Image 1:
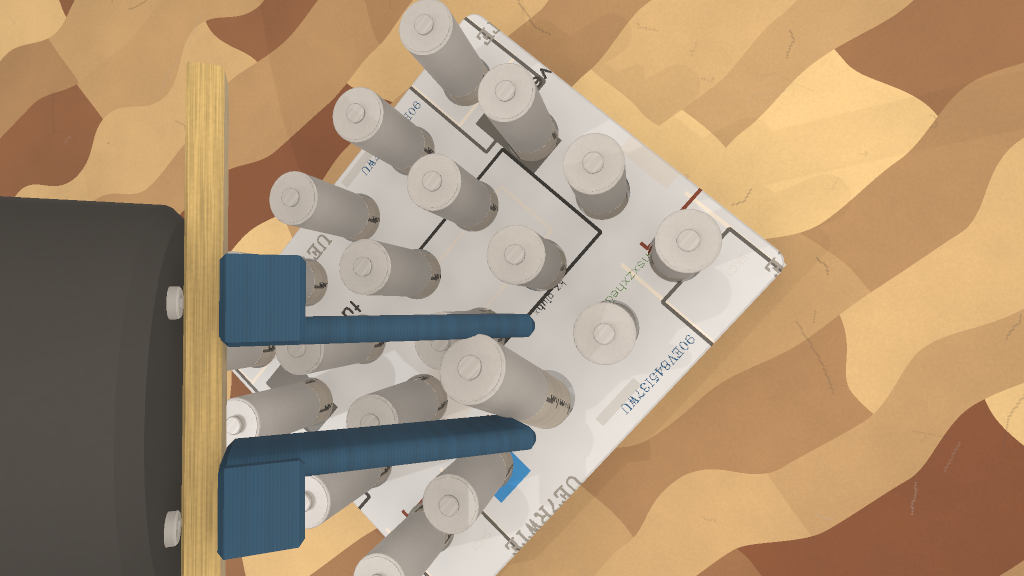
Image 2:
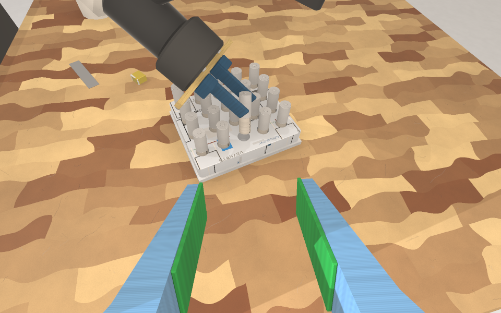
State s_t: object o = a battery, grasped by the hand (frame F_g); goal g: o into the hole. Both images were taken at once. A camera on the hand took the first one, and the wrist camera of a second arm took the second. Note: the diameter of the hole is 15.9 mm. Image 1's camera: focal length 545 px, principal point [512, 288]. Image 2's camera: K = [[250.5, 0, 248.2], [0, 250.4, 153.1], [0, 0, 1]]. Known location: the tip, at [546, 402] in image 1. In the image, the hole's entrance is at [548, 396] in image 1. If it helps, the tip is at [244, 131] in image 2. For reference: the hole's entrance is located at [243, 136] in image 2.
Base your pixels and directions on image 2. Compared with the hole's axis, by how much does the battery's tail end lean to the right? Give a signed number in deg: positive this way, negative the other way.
-2
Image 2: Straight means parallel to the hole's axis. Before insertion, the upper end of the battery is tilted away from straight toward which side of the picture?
Left
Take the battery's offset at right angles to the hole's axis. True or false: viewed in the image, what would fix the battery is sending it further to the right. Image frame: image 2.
False
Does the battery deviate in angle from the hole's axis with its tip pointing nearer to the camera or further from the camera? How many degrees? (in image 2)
Nearer, 19°
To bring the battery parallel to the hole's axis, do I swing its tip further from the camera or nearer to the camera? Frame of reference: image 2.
Further
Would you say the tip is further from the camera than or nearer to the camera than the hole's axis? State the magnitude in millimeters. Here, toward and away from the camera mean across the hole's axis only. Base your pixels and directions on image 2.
Nearer, 0.3 mm
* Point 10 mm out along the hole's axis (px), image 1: [542, 402]
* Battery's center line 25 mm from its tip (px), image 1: [515, 388]
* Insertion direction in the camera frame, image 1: [0.22, 0.03, 0.97]
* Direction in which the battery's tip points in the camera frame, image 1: [0.35, 0.32, 0.88]
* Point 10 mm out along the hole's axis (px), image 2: [244, 131]
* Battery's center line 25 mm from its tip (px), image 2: [245, 113]
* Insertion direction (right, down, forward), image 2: [-0.05, 0.57, 0.82]
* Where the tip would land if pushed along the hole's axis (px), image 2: [244, 136]
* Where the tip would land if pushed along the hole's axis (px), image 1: [551, 396]
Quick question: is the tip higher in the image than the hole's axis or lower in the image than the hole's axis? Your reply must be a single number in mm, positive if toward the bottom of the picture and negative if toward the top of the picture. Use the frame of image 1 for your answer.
0.0
